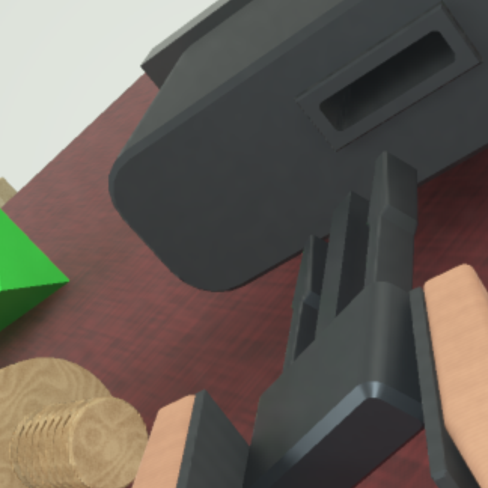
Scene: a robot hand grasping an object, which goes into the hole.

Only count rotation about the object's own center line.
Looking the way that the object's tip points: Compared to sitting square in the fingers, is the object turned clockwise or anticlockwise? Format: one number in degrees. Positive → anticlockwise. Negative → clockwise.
+26

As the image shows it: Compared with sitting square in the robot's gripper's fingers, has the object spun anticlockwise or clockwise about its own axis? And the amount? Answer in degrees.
26 deg anticlockwise

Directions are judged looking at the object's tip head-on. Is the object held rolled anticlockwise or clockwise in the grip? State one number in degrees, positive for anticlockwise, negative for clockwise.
-26

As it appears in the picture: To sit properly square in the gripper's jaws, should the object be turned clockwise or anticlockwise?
clockwise
